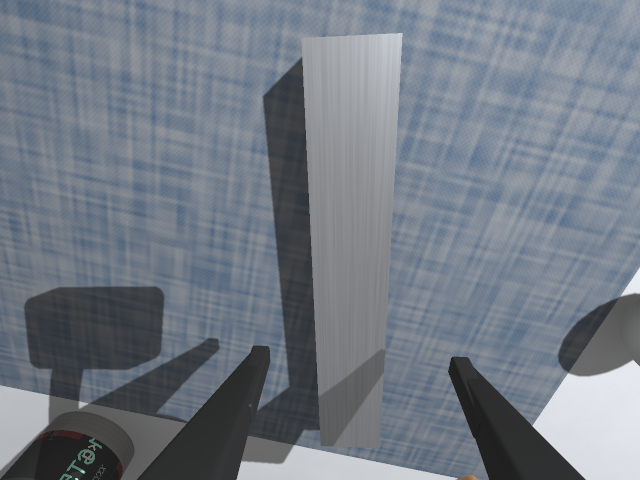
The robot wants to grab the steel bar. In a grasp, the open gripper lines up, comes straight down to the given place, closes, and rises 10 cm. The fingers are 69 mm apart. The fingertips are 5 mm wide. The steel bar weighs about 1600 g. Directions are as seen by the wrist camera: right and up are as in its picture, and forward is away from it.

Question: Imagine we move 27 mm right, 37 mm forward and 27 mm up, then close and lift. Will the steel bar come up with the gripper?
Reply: No

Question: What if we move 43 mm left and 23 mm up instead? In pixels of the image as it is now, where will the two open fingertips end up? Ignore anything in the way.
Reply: (160, 294) and (336, 302)

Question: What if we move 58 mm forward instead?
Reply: (285, 319) and (408, 325)
